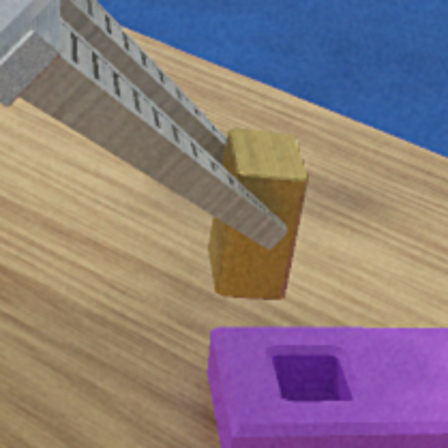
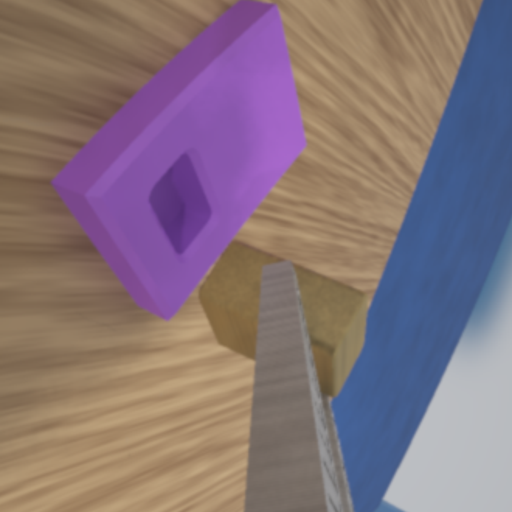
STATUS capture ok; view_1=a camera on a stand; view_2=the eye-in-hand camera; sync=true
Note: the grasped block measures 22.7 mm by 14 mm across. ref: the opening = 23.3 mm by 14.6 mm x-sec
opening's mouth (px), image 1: [312, 372]
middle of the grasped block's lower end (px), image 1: [245, 272]
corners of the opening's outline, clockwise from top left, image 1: [271, 347], [337, 348], [355, 397], [284, 398]
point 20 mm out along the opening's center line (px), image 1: [321, 286]
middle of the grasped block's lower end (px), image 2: [225, 294]
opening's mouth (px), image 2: [187, 207]
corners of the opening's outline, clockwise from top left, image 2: [192, 150], [218, 217], [184, 260], [150, 197]
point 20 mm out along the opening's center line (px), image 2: [259, 235]
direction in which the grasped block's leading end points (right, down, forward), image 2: [-0.87, -0.41, 0.27]
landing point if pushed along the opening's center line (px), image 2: [144, 256]
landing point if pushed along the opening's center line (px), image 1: [236, 370]

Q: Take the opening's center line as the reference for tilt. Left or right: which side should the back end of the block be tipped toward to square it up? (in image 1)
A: Left

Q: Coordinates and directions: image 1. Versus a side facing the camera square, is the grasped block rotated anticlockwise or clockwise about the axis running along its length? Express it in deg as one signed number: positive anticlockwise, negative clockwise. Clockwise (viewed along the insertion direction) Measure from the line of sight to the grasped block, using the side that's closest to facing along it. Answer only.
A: 10

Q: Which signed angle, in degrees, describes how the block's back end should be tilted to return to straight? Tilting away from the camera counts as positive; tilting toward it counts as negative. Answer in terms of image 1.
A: +4°

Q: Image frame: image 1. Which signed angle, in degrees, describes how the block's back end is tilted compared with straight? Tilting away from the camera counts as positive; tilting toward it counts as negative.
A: -4°

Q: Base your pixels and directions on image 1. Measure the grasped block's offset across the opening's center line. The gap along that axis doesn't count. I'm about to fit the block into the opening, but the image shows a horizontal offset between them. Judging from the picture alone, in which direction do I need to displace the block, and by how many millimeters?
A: Right, 16 mm.

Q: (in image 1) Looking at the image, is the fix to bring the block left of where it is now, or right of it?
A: The fix is to bring it right.

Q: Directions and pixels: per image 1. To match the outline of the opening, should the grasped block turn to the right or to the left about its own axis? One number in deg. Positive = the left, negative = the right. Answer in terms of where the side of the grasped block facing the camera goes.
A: 0

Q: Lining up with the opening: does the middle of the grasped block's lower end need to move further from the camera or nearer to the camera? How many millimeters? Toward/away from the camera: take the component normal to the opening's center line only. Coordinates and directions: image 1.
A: further, 2 mm

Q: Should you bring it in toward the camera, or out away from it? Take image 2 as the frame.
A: Out away from it
